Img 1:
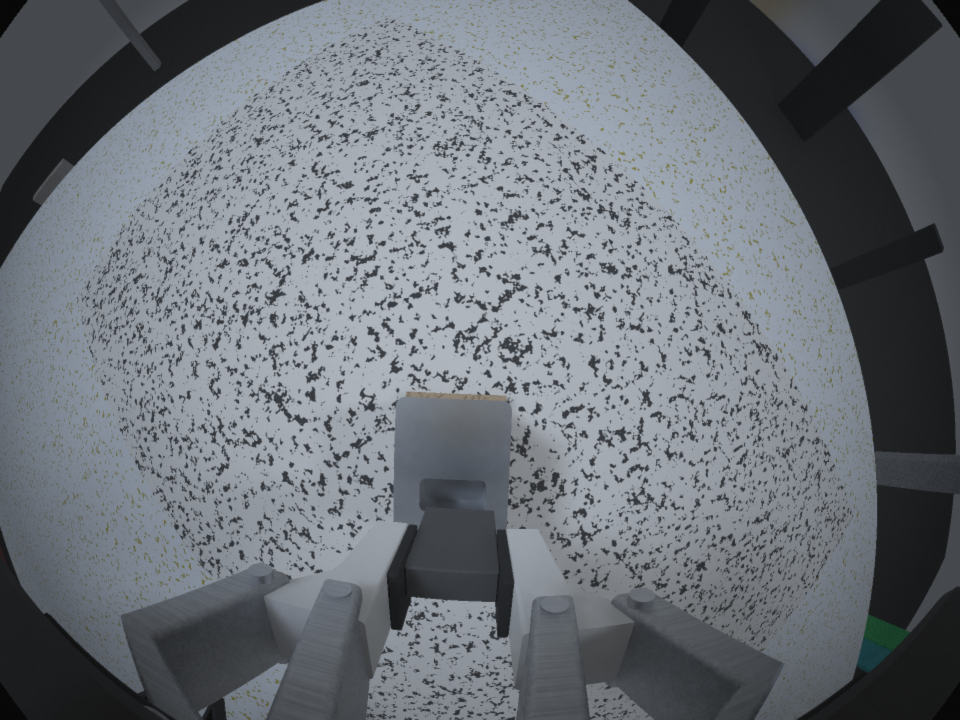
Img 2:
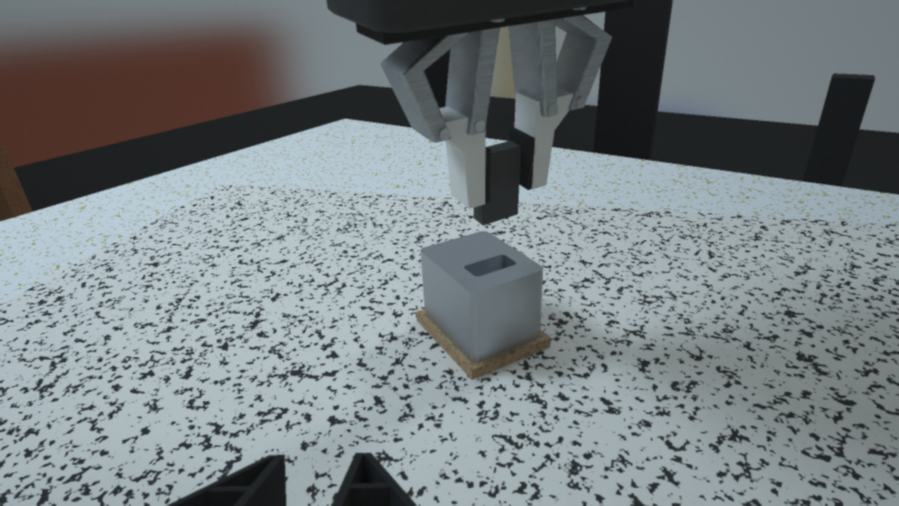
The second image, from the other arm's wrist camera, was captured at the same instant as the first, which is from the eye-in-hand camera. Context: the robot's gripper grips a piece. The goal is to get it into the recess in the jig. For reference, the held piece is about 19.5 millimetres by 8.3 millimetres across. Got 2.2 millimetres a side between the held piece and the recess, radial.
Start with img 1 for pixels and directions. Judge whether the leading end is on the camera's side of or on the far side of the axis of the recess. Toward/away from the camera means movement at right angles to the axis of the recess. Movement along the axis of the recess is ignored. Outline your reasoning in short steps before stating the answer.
Img 1: leading end at (459, 521), recess at (452, 496)
Img 2: leading end at (495, 216), recess at (490, 265)
Let g be the gap along the axis, d the offset away from img 1's camera, and s the offset to the right in img 1
s ≈ 2.6 mm
In img 1 it looks 7.1 mm out along the axis: 0.26 g + 0.96 d - 0.04 s = 7.1
In img 2 it looks 22.1 mm out along the axis: 0.88 g - 0.41 d + 0.25 s = 22.1
Solving: g = 24.7 mm, d = 0.8 mm
Answer: far side
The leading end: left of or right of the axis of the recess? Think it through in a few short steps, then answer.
Leading end at (459, 521), recess at (452, 496)
Gap along the axis ≈ 24.8 mm
Pushed straight in, it lands at (460, 499)
Its miss has a component of 7.4 px right
Scale that way ≈ 2.82 px/mm
Offset = 7.4 / 2.82 = 2.6 mm
Answer: right
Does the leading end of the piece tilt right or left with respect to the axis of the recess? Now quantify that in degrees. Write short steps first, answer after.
Leading end at (459, 521)
30 mm back along its center line: (452, 577)
If it were straight, that would be at (459, 565)
The difference has a component of 6.2 px left
At about 4.75 px/mm, that's 6.2 / 4.75 = 1.3 mm
Its back end leans asin(1.3 / 30) = 2° that way, so its leading end points right
Answer: 2 degrees right
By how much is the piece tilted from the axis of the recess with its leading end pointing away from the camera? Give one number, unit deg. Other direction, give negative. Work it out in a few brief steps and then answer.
If it were straight, the piece would be seen about 19° from end-on
It's seen about 25° from end-on
Its back end leans 25 - 19 = 6° away from the camera, so its leading end points towards the camera
Answer: -6
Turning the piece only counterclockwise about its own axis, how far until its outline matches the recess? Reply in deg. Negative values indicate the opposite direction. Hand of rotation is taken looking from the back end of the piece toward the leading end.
0
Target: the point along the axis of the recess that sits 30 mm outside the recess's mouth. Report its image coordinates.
(450, 524)
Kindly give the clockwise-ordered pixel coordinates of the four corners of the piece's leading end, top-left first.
(427, 507), (492, 511), (491, 533), (427, 530)
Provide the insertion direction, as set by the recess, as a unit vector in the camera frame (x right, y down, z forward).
[-0.05, 0.11, 0.99]
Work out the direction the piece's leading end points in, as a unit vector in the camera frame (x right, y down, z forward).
[0.00, 0.01, 1.00]
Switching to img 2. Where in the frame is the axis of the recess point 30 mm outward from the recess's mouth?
(489, 206)
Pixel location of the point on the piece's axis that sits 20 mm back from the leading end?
(496, 177)
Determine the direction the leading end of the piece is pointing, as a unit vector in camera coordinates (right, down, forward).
[0.03, 0.83, 0.55]
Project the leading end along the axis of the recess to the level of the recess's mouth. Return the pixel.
(495, 264)
